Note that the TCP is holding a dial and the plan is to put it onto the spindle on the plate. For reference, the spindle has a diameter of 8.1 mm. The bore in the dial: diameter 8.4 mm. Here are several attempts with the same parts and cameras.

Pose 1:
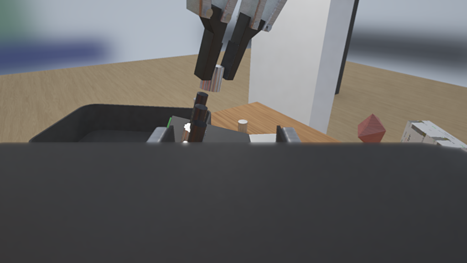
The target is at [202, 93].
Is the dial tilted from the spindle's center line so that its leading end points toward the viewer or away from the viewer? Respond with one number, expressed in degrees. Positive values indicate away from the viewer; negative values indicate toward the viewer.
-5.9

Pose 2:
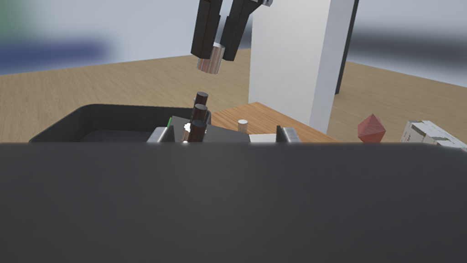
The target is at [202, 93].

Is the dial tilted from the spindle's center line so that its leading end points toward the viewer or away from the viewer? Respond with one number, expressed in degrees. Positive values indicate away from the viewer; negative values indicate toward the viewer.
0.0

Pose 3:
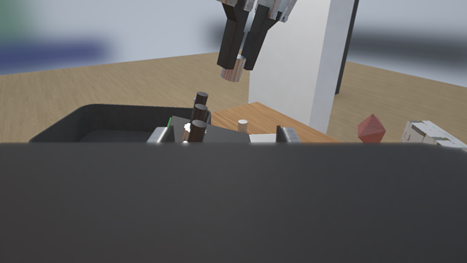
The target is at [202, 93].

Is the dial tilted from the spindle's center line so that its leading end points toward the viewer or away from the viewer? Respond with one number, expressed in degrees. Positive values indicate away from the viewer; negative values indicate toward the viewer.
2.3

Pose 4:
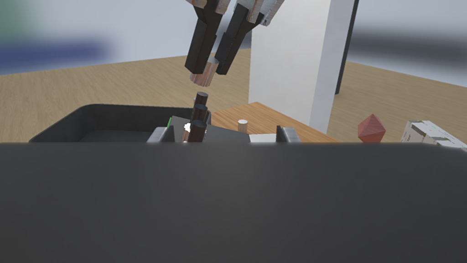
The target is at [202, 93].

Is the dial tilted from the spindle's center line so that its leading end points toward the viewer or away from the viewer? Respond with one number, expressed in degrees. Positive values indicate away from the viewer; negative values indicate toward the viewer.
6.0

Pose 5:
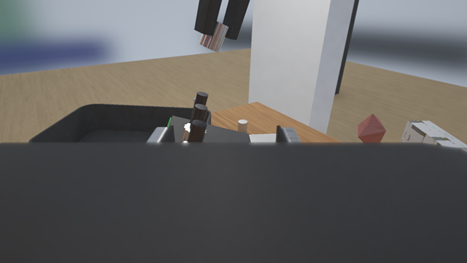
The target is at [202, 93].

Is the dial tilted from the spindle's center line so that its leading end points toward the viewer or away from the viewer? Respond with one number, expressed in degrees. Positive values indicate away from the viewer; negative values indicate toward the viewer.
-5.2

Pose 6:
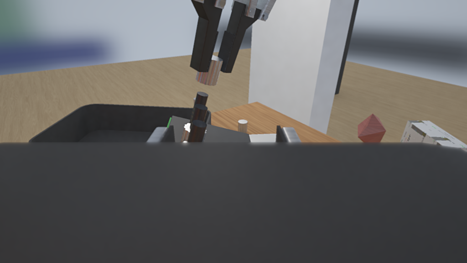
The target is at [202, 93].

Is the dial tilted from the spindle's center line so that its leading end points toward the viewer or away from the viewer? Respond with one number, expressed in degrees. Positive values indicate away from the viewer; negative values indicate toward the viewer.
0.0

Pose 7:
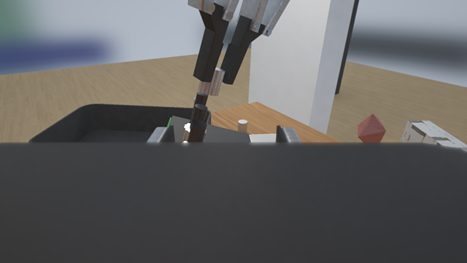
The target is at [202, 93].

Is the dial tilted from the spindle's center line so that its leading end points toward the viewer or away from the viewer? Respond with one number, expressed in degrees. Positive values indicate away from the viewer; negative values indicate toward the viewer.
-6.4

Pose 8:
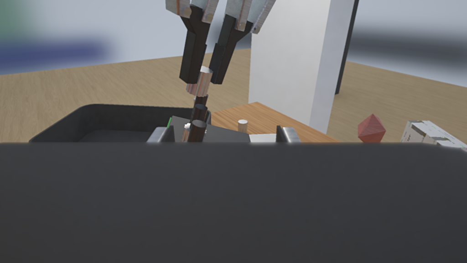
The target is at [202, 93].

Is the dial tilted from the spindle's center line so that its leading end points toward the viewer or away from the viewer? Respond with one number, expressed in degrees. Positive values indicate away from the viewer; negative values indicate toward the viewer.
1.0
